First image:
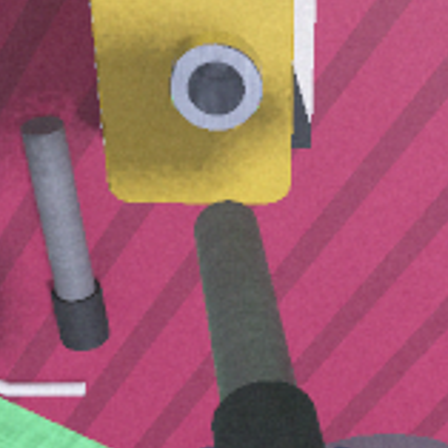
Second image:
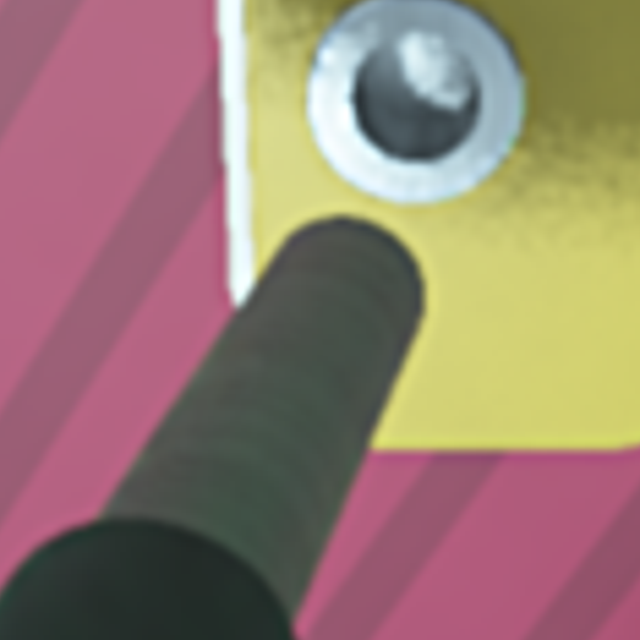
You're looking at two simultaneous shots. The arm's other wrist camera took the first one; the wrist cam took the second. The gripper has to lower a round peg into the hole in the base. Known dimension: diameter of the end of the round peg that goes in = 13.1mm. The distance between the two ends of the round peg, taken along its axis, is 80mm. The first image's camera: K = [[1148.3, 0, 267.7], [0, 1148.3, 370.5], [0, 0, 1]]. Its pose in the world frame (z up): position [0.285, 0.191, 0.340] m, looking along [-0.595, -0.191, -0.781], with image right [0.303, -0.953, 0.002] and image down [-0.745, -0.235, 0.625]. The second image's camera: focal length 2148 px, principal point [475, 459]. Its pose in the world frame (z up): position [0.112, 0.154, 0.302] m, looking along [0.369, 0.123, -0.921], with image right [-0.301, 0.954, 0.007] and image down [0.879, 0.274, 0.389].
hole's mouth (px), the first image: [216, 88]
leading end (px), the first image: [226, 228]
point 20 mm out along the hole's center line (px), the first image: [213, 126]
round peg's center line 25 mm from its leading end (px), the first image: [239, 298]
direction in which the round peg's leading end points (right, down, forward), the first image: [-0.13, -0.61, 0.78]
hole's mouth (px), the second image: [415, 100]
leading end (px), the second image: [345, 293]
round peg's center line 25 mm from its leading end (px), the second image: [281, 412]
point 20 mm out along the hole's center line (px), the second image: [411, 148]
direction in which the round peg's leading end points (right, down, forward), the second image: [0.12, -0.40, 0.91]
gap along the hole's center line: 65 mm
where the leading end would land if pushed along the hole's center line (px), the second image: [375, 99]
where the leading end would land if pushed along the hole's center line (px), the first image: [233, 89]
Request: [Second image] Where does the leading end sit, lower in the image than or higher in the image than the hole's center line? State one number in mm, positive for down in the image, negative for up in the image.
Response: 0
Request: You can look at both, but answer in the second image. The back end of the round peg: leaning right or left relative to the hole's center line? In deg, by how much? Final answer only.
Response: left, 7°
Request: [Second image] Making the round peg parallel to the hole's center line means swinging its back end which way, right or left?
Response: right
